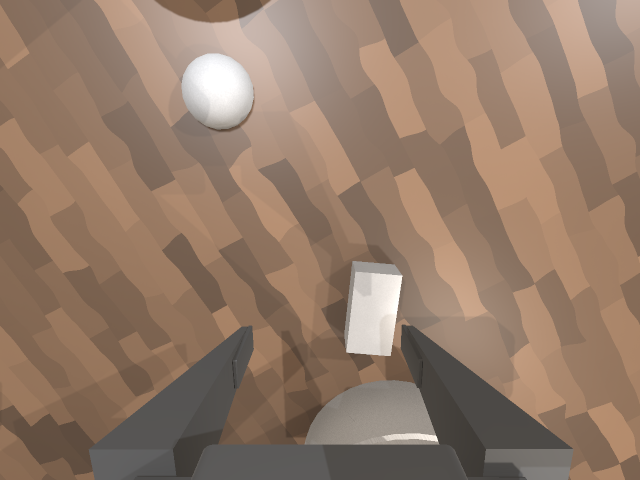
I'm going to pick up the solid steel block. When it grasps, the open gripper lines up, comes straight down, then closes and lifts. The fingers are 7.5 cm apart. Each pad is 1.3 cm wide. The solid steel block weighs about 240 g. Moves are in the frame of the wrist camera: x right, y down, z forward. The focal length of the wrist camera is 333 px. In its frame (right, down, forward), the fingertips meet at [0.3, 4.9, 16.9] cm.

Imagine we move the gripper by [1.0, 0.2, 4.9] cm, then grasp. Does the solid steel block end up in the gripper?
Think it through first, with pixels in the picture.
Open fingertips: [282, 318] and [397, 317]
Their height above the table: 0.4 cm
Way in: clear.
The fingers overlap it by 1.8 cm from their tips.
Width at the pads: 3.0 cm
Once gripped, the pads press on it about 5° from head-on.
Weight: about 240 g
Center of mass: [371, 307], 1.0 cm horizontally from the middle of where it's gripped
The pads can hold that.
Answer: Yes

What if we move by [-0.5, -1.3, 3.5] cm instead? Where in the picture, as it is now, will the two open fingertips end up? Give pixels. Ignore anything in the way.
[256, 298] and [378, 297]

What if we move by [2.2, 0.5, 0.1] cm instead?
[296, 346] and [443, 345]

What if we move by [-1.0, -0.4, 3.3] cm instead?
[247, 314] and [371, 313]
